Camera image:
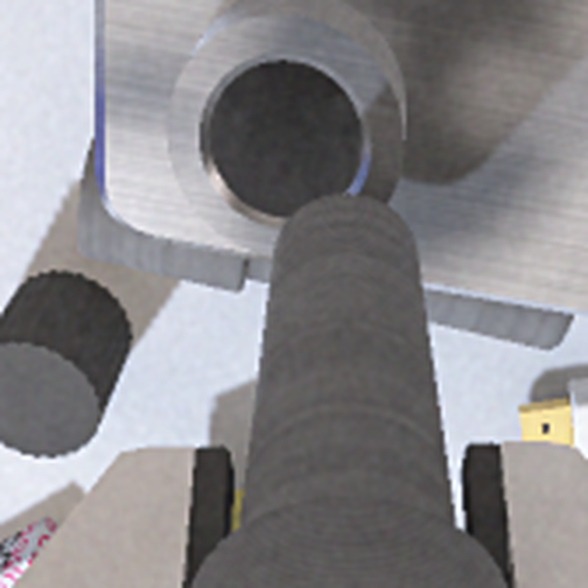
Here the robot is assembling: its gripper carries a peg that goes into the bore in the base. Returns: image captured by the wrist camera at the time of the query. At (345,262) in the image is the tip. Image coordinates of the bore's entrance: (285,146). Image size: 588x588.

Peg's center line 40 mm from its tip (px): (347,511)
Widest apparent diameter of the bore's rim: 161 px
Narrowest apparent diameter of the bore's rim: 152 px
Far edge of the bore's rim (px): (273,220)
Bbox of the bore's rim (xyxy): [207, 63, 363, 221]
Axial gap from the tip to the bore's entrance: 2.1 mm
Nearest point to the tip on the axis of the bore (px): (282,154)
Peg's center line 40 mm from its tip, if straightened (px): (313,525)
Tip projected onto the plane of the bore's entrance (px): (346,253)

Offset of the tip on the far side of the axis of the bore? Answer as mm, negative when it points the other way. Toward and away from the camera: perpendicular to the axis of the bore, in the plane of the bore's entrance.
9.1

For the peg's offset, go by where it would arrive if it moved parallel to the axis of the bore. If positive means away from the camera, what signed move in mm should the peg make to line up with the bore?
-9.1 mm

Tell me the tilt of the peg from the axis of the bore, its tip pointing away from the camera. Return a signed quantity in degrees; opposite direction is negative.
2

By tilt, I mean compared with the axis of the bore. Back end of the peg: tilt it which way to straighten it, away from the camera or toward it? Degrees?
Away from the camera, 2°

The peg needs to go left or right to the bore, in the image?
Left

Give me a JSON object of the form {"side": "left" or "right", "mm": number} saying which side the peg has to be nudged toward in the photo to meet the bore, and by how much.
{"side": "left", "mm": 7.7}
